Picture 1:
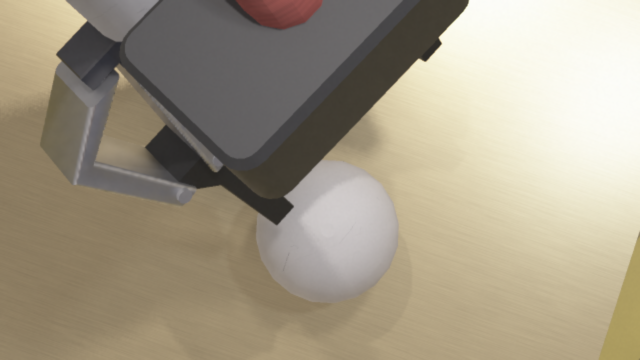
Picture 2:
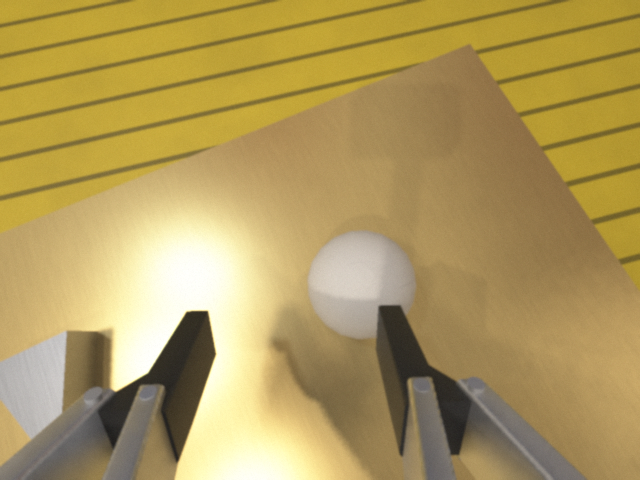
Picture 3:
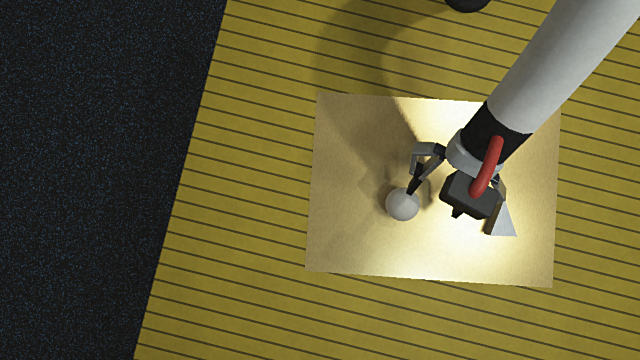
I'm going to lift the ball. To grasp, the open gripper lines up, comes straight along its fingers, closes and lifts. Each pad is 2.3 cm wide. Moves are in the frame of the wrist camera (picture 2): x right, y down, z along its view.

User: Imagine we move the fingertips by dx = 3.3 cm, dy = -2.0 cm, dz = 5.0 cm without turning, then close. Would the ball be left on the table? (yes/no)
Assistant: no

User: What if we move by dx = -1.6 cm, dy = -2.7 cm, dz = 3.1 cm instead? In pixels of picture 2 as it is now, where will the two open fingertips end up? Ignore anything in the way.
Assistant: (200, 260) and (334, 256)
